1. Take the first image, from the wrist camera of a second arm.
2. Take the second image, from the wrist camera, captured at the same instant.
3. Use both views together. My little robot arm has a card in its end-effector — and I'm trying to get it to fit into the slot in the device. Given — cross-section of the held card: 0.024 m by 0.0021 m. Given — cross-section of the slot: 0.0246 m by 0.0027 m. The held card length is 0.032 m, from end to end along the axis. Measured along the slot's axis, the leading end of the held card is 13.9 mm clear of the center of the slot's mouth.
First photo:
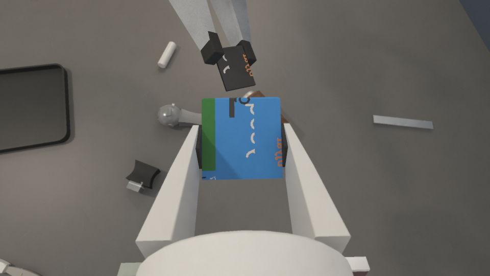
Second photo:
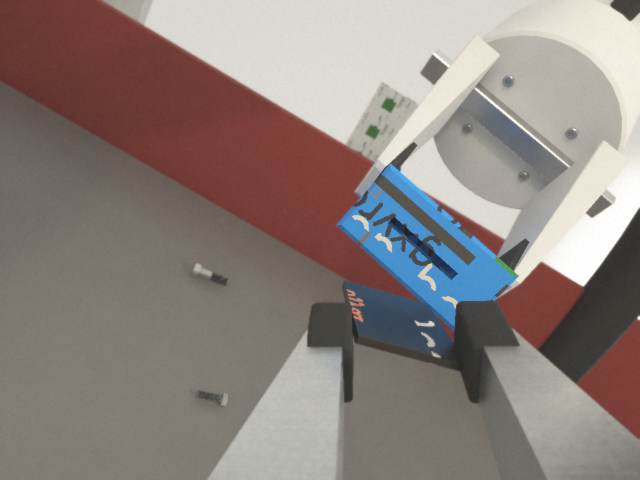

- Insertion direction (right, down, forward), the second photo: [0.20, -0.08, 0.98]
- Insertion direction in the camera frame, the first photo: [0.02, 0.99, -0.11]

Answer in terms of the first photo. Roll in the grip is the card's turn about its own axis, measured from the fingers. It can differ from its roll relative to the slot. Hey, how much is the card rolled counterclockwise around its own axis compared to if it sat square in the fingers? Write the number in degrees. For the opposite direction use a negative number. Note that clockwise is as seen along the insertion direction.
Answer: -20
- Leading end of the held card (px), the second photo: (385, 295)
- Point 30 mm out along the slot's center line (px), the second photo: (422, 260)

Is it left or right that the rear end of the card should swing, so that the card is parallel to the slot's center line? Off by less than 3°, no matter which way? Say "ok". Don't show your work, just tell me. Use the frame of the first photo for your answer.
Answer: Right

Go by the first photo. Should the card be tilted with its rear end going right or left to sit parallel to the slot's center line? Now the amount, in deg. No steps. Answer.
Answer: Right, 18°
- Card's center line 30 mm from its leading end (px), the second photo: (409, 349)

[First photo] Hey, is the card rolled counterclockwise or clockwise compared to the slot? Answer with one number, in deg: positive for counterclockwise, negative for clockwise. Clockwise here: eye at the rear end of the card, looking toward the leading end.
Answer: +23

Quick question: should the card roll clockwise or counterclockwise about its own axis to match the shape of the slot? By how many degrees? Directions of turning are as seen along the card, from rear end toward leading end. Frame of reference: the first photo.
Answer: Clockwise, 23°
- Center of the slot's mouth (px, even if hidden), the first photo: (242, 101)
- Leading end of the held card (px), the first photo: (241, 88)

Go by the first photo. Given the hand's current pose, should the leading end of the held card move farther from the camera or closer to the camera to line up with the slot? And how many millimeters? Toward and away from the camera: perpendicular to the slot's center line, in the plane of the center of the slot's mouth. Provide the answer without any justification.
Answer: Closer, 15 mm

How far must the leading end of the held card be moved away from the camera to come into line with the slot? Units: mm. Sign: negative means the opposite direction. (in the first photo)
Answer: -15
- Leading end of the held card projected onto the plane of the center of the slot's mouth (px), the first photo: (241, 106)
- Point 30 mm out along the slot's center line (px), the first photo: (241, 58)
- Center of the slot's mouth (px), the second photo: (422, 248)
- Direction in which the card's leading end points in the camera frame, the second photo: [-0.04, -0.27, 0.96]

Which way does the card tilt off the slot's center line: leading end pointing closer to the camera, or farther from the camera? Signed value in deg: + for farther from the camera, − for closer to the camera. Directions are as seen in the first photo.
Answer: +1

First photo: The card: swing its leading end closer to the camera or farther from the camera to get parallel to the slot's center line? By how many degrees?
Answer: Closer, 1°
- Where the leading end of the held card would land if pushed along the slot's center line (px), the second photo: (388, 286)

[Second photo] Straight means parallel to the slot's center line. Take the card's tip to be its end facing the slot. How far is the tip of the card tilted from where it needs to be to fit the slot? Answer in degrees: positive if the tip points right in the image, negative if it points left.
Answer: -14°
